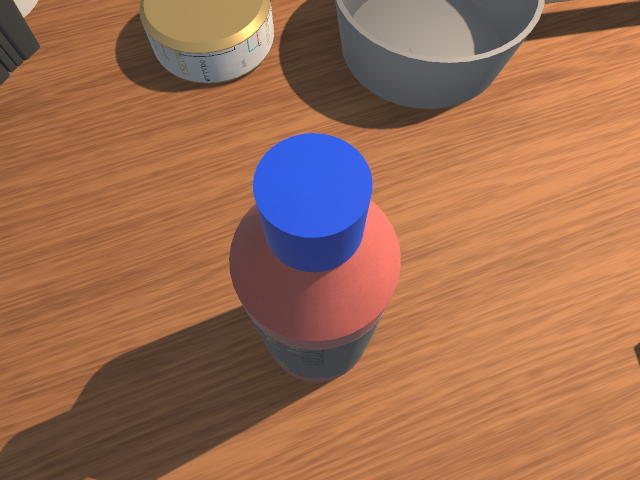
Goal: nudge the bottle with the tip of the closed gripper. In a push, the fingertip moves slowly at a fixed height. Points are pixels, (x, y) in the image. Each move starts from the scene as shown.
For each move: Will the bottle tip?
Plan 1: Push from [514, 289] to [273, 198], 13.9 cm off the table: Yes.
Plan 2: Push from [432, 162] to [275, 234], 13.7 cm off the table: Yes.
